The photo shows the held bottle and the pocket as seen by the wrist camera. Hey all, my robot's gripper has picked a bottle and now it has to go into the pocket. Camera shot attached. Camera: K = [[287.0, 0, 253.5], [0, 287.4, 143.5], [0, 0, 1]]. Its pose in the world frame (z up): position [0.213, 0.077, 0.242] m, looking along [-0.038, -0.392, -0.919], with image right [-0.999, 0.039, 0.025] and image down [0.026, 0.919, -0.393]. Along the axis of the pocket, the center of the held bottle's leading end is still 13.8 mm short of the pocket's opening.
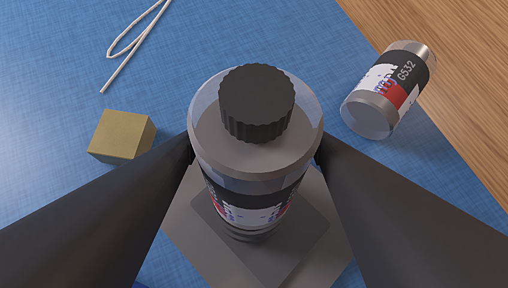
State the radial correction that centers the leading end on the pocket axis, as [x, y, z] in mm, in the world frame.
[0.3, -2.6, 0.0]
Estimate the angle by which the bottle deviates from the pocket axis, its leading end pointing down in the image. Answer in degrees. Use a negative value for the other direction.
4
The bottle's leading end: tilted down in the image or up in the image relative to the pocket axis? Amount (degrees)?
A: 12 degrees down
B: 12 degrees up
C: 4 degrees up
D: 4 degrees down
D
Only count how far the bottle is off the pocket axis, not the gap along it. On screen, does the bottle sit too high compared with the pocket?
No
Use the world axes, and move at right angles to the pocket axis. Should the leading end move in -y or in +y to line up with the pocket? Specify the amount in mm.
-y, 2.6 mm
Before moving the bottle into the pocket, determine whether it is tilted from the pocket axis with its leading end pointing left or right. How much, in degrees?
0 degrees
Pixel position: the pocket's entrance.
x=250, y=191
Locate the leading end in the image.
x=251, y=189
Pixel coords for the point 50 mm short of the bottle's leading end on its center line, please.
x=253, y=155
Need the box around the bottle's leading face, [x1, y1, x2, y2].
[215, 156, 287, 226]
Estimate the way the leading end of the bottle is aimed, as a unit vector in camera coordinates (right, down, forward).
[-0.02, 0.46, 0.89]
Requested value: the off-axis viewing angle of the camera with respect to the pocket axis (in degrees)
14 degrees
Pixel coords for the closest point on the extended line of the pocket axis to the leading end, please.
x=251, y=185
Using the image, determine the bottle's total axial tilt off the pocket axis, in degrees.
4 degrees
